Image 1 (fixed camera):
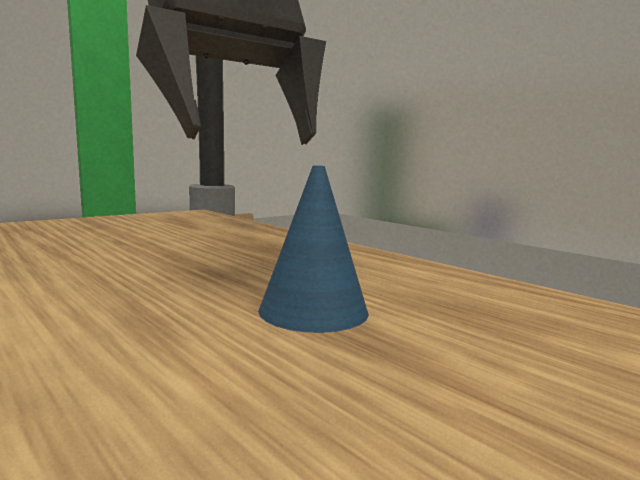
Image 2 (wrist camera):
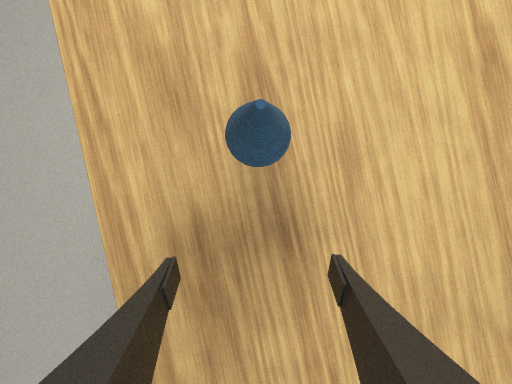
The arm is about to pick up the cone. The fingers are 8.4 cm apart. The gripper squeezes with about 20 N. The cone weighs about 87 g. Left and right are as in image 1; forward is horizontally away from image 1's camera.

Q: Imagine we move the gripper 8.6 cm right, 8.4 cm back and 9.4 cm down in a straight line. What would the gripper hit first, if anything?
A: The cone
